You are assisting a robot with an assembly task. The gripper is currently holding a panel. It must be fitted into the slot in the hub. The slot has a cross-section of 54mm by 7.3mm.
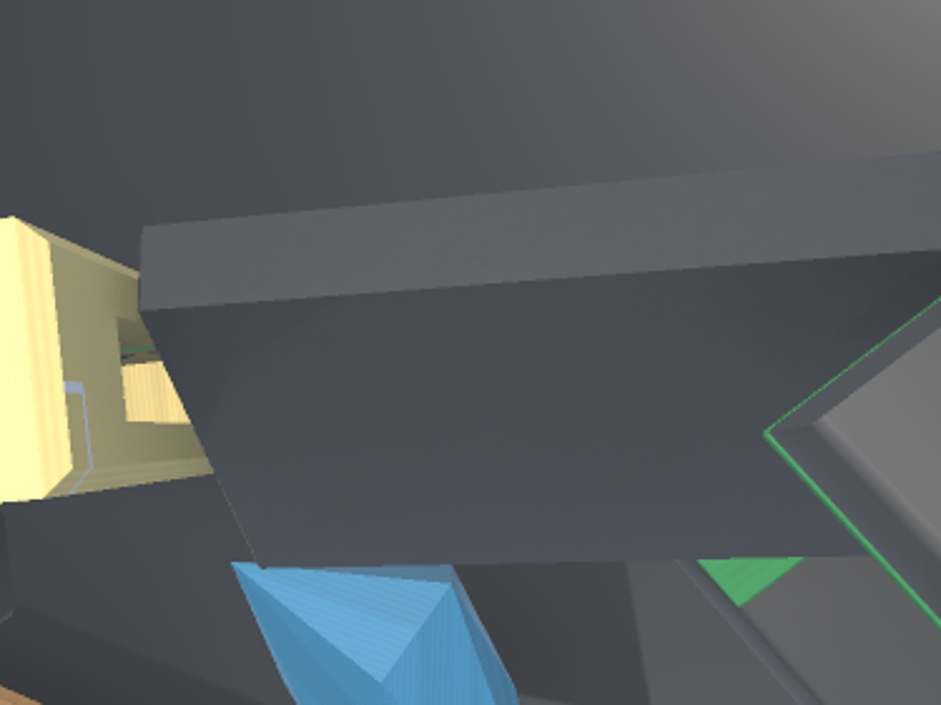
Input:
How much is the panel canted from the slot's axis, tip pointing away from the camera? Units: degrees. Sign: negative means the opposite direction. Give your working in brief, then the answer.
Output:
If it were straight, the panel would be seen about 80° from end-on
It's seen about 80° from end-on
Its back end leans 80 - 80 = 0°
Answer: 0

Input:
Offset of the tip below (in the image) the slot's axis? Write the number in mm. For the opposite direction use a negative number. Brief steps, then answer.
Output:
Tip at (208, 423), slot at (192, 380)
Gap along the axis ≈ 0.8 mm
Pushed straight in, it lands at (198, 424)
Its miss has a component of 45.0 px down in the image
Scale that way ≈ 11.81 px/mm
Offset = 45.0 / 11.81 = 3.8 mm
Answer: 3.8

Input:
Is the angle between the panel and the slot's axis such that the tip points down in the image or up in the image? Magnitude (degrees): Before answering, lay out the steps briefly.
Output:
Tip at (208, 423)
30 mm back along its center line: (588, 404)
If it were straight, that would be at (586, 384)
The difference has a component of 19.9 px down in the image
At about 12.78 px/mm, that's 19.9 / 12.78 = 1.6 mm
Its back end leans asin(1.6 / 30) = 3° that way, so its tip points up in the image
Answer: up, 3°

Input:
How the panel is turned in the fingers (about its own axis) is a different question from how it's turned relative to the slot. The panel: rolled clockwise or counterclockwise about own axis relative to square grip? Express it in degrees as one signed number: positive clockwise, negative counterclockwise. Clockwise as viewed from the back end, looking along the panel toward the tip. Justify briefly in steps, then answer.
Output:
Across its tip, its midline runs from (207, 461) to (208, 387)
Square in the fingers, that would run from (210, 464) to (206, 383)
So it's rolled about 21° clockwise
Answer: 21

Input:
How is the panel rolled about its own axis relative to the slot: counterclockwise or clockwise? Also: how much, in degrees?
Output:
clockwise, 24°
